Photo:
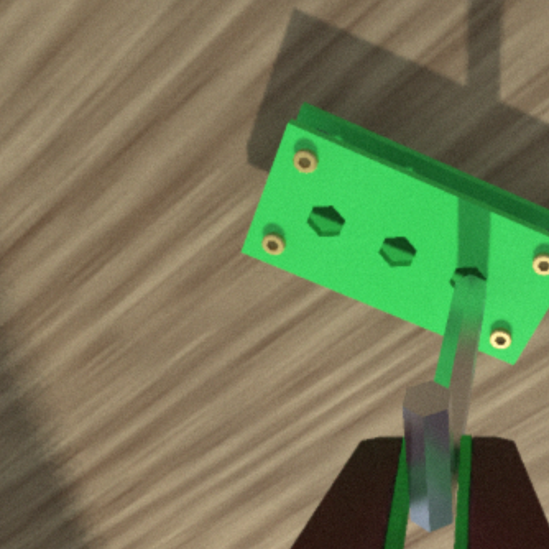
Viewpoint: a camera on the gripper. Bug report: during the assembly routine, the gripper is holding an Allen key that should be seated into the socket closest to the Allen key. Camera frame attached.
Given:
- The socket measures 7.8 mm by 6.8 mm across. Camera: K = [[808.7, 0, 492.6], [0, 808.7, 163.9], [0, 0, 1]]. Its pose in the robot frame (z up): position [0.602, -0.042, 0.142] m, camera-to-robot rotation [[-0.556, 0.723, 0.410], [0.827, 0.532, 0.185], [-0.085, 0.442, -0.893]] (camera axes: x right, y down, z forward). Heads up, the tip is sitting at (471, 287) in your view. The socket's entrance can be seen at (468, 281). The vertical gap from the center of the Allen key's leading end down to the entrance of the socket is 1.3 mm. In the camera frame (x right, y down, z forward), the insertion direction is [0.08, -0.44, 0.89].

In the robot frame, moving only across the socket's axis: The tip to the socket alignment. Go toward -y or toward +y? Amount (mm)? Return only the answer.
-y, 0.9 mm

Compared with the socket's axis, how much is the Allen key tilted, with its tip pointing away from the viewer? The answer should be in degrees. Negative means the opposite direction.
0

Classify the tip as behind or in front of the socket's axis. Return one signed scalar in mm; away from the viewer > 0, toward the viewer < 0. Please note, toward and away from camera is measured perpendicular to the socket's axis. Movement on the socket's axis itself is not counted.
+0.3

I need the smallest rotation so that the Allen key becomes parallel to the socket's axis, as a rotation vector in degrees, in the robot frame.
[0, 0, 0]

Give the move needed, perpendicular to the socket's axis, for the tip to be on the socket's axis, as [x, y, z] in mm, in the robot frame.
[0.1, -0.9, 0.0]

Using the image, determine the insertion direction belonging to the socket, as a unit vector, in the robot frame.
[0.00, 0.00, -1.00]

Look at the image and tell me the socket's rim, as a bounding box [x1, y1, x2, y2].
[449, 267, 486, 296]

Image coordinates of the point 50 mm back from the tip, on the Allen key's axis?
(433, 492)

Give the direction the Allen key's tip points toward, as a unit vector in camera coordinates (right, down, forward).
[0.08, -0.44, 0.89]

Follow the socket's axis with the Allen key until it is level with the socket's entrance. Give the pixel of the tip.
(472, 283)
